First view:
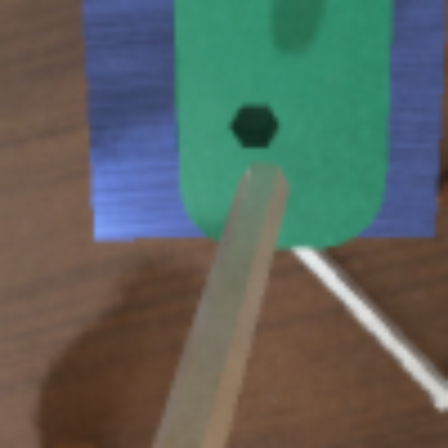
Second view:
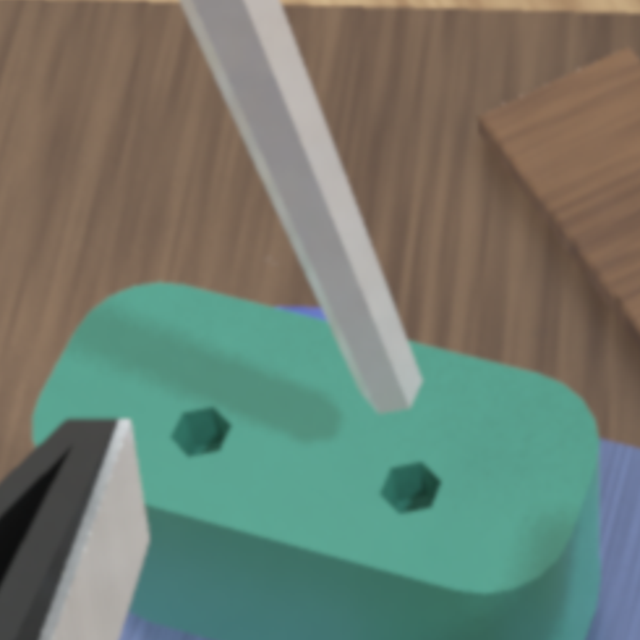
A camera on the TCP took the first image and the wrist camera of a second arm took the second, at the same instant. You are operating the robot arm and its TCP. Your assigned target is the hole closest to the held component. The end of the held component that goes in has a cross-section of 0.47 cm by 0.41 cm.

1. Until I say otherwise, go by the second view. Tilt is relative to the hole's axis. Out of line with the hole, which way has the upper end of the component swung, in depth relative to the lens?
Toward the lens

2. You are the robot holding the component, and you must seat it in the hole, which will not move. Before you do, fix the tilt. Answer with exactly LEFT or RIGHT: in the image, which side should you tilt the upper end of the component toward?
RIGHT

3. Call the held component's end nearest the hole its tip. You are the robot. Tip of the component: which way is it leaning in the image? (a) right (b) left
a

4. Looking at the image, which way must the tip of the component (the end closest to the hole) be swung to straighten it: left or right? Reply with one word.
left

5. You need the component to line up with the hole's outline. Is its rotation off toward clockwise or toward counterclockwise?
It's off toward clockwise.

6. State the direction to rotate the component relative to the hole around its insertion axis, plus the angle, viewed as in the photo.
counterclockwise, 4.7°

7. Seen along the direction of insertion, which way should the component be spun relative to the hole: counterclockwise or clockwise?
It should be spun counterclockwise.
